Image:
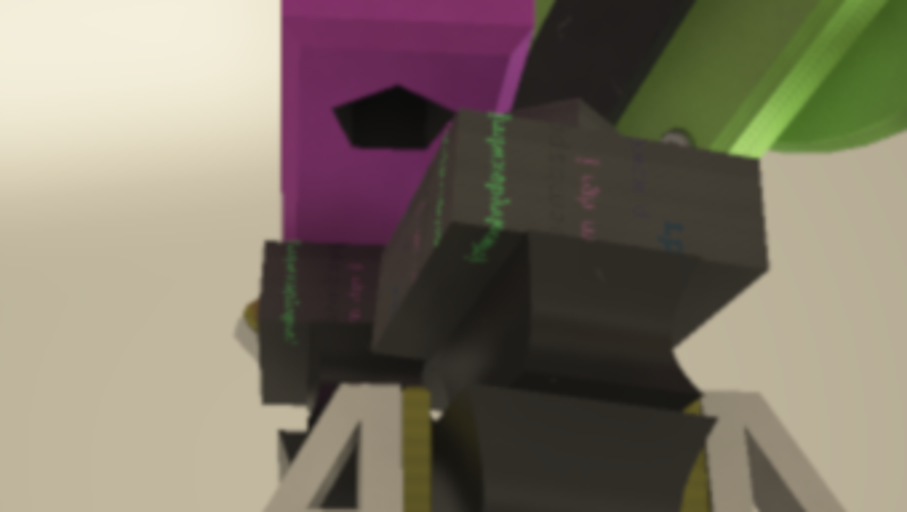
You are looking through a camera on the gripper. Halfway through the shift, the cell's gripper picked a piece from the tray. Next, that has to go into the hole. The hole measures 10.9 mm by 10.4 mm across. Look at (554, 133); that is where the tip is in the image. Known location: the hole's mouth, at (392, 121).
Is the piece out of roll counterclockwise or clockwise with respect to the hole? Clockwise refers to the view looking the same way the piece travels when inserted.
clockwise
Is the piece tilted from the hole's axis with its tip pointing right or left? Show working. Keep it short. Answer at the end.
Tip at (554, 133)
30 mm back along its center line: (548, 475)
If it were straight, that would be at (563, 476)
The difference has a component of 15.8 px left
At about 13.24 px/mm, that's 15.8 / 13.24 = 1.2 mm
Its tail end leans asin(1.2 / 30) = 2° that way, so its tip points right
Answer: right
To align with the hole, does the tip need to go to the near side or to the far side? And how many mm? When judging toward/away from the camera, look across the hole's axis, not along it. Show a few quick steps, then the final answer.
Tip at (554, 133), hole at (392, 121)
Gap along the axis ≈ 3.1 mm
Pushed straight in, it lands at (554, 100)
Its miss has a component of 14.5 px to the near side
Scale that way ≈ 6.5 px/mm
Offset = 14.5 / 6.5 = 2.2 mm
Answer: far side, 2.2 mm
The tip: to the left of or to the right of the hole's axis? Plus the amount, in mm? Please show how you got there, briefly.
Tip at (554, 133), hole at (392, 121)
Gap along the axis ≈ 3.1 mm
Pushed straight in, it lands at (554, 100)
Its miss has a component of 161.4 px right
Scale that way ≈ 11.77 px/mm
Offset = 161.4 / 11.77 = 13.7 mm
Answer: right, 13.7 mm
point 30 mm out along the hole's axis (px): (387, 448)
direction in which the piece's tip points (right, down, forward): [0.07, -0.95, 0.29]
